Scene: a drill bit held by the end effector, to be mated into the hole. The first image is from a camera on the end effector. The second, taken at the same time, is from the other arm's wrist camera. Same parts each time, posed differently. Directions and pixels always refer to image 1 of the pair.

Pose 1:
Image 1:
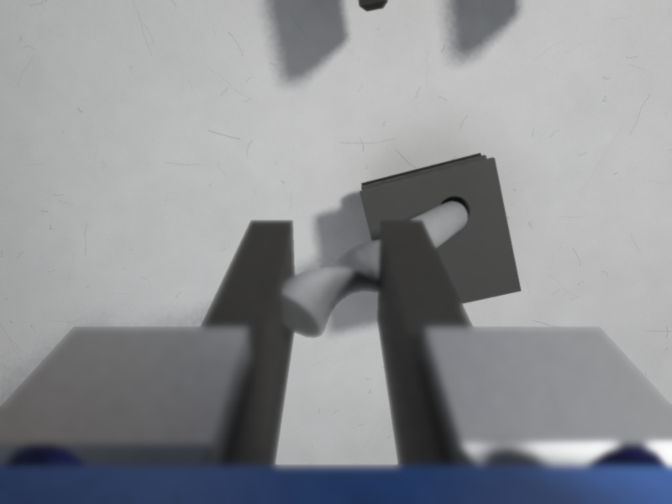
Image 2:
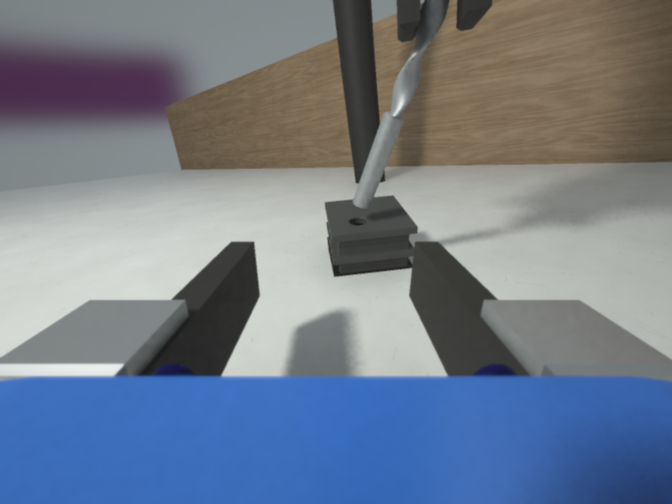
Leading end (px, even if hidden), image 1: (452, 216)

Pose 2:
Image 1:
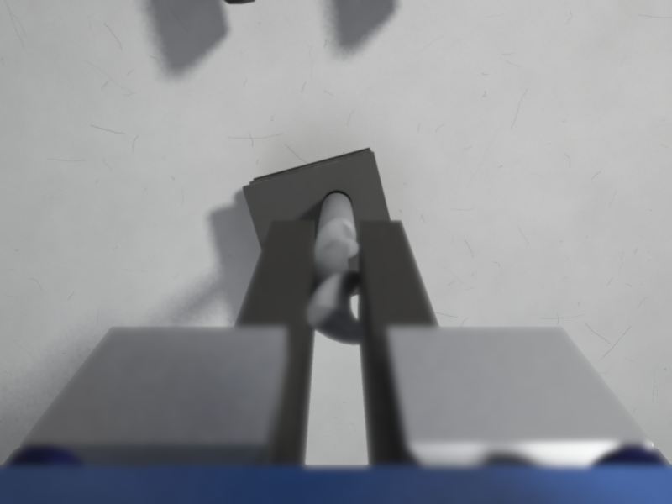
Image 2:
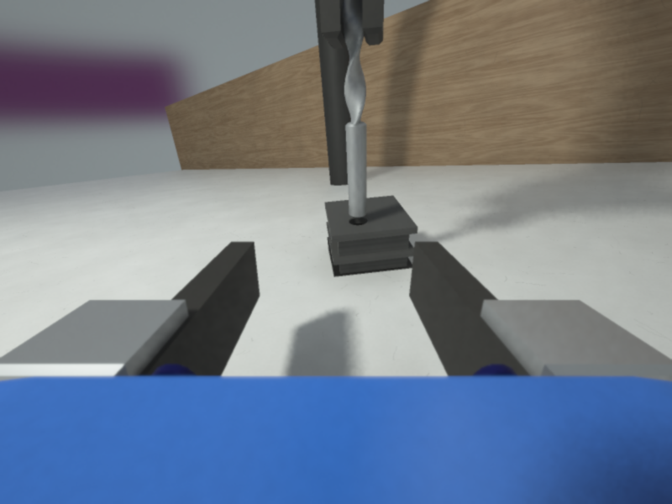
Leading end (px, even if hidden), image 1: (336, 207)
